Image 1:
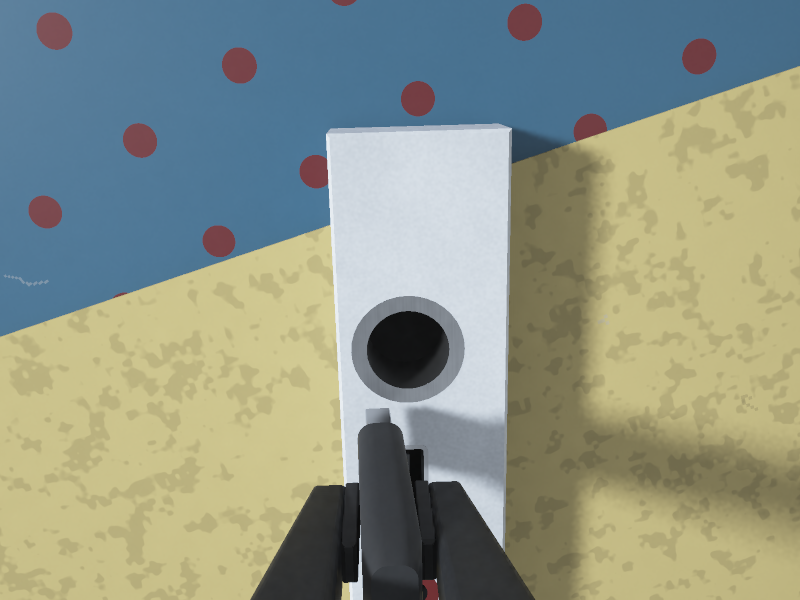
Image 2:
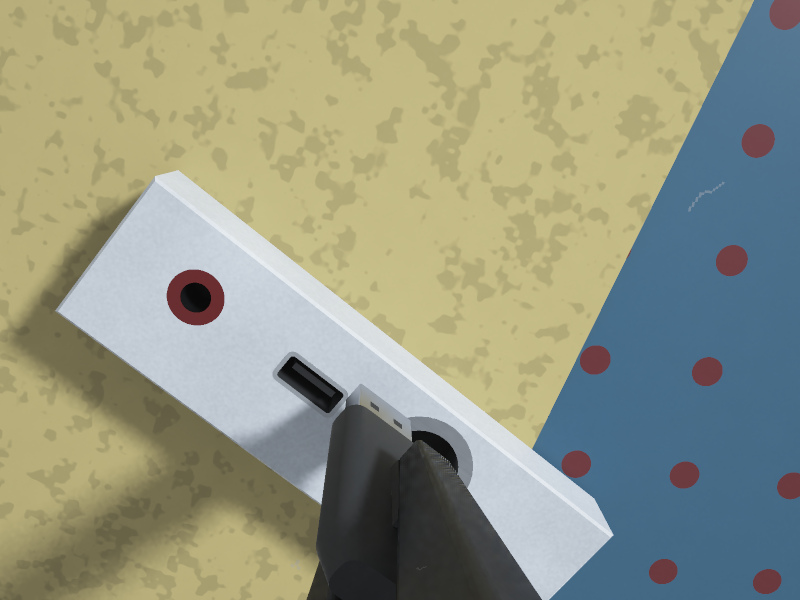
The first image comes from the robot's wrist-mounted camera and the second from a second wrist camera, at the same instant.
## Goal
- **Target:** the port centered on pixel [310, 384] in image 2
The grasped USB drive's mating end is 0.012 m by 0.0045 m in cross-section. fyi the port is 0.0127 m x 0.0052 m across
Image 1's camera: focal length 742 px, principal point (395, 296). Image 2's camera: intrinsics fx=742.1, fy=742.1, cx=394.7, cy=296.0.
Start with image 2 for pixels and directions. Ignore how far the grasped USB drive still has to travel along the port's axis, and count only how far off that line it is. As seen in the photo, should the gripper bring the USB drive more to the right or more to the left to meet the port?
It should bring it more to the left.

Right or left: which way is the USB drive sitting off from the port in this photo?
right

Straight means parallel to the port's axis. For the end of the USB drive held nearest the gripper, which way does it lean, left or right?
right

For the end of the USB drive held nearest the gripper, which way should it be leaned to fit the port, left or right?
left

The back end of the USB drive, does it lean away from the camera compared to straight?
Yes

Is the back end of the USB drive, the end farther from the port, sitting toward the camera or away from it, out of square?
Away from it
